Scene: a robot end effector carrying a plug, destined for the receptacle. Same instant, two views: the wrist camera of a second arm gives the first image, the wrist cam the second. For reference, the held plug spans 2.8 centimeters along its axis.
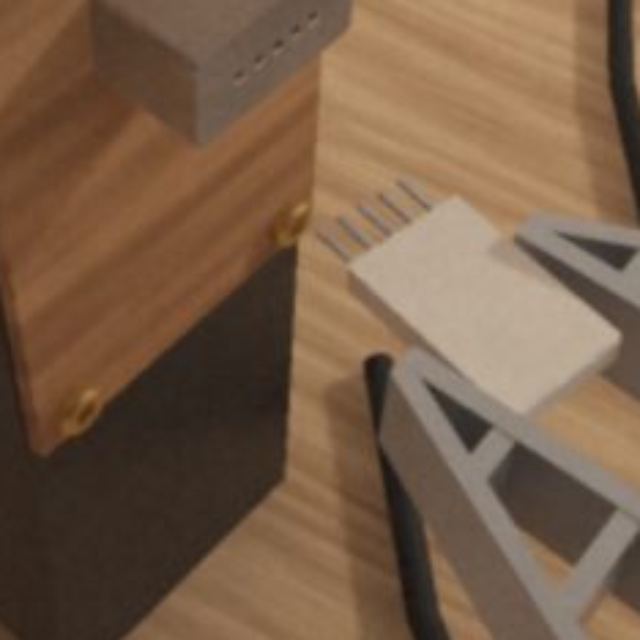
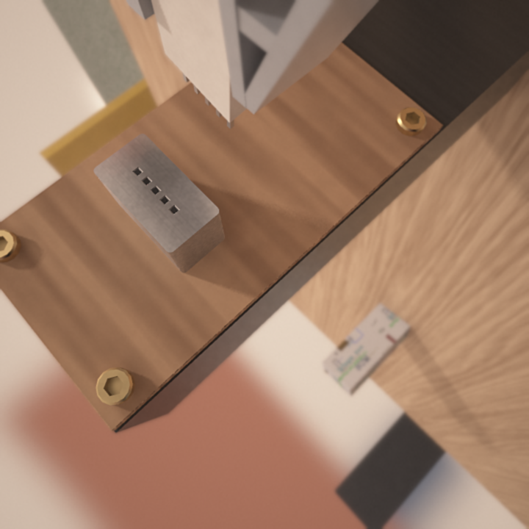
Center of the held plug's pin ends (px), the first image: (360, 204)
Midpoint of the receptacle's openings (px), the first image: (278, 46)
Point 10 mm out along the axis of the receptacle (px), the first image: (361, 101)
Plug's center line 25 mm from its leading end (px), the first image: (543, 367)
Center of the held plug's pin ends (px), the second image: (208, 102)
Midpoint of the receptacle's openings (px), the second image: (155, 190)
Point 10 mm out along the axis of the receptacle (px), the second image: (139, 160)
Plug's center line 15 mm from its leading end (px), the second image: (202, 38)
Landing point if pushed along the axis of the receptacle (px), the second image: (215, 142)
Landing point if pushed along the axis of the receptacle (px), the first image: (275, 145)

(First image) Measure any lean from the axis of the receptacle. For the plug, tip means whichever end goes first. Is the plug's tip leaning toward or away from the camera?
It's leaning away from the camera.

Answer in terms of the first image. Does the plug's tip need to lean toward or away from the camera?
It needs to lean toward the camera.

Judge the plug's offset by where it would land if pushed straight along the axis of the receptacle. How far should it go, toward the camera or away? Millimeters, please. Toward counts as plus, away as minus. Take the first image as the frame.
+11.8 mm

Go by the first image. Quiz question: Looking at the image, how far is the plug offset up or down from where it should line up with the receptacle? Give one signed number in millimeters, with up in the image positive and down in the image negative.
-8.0 mm

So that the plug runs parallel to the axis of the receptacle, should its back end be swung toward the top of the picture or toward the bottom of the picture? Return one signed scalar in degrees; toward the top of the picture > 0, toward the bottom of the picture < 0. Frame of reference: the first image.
+6

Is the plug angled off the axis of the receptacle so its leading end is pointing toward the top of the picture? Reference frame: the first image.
Yes

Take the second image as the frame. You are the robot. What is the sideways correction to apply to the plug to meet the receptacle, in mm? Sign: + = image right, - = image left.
-12.9 mm
